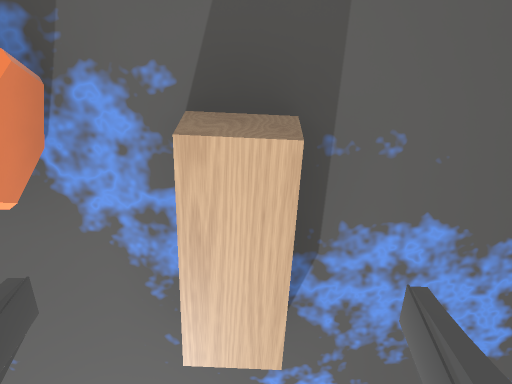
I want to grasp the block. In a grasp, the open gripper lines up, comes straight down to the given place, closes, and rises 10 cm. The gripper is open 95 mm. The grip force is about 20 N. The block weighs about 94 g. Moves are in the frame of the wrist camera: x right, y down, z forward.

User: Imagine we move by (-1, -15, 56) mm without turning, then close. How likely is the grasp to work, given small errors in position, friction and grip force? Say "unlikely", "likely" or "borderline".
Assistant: unlikely

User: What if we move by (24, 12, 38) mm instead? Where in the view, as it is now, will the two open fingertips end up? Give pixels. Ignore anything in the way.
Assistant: (160, 304) and (435, 310)

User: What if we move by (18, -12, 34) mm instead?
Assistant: (140, 235) and (423, 241)
